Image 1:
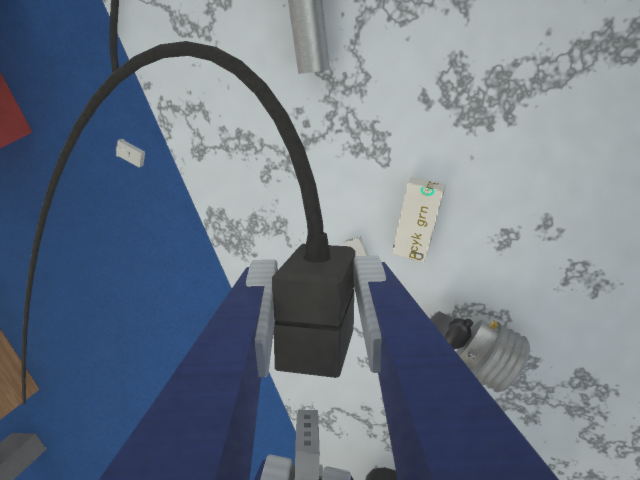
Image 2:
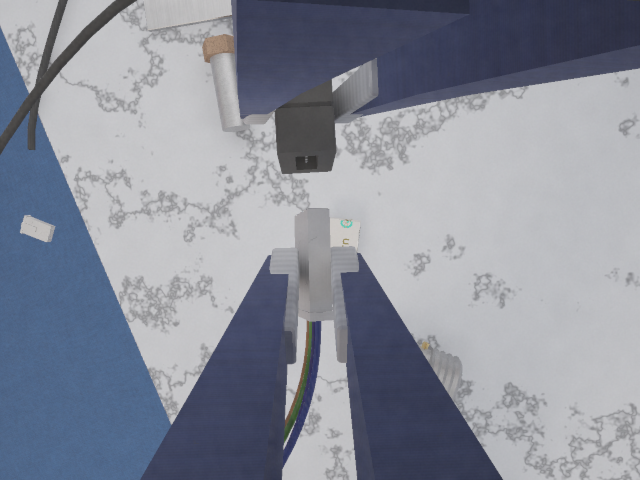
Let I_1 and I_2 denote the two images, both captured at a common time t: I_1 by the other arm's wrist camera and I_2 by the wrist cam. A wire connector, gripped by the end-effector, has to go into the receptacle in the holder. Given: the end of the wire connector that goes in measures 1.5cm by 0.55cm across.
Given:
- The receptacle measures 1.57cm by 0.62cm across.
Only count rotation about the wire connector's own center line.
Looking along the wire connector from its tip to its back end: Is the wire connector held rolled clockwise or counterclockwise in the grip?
counterclockwise
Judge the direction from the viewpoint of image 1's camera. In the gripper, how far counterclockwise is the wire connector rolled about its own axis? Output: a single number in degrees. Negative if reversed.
15
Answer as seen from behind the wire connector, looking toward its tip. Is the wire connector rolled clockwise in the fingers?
yes
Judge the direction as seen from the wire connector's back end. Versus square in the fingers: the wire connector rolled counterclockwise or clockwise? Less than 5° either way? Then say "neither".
clockwise
